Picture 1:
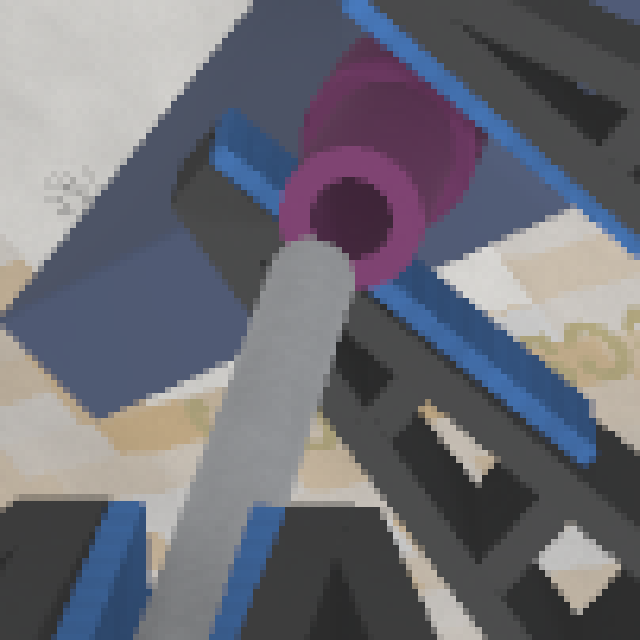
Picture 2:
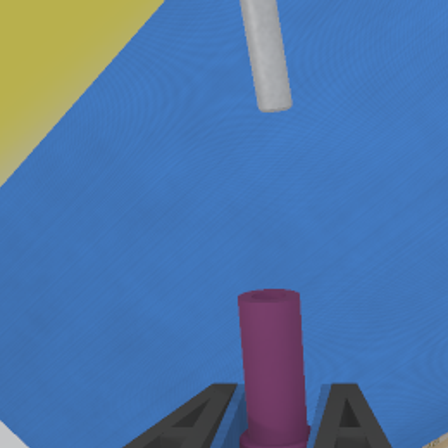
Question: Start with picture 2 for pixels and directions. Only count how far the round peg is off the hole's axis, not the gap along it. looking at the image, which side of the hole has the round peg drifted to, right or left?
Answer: right

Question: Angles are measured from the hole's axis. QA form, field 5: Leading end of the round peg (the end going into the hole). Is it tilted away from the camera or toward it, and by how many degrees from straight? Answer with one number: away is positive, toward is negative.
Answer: 4°

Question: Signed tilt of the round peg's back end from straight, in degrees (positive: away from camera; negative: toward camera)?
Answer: -4°

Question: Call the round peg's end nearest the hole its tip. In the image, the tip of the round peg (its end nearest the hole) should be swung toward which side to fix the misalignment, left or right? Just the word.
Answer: left

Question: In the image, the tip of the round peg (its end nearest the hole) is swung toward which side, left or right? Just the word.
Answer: right
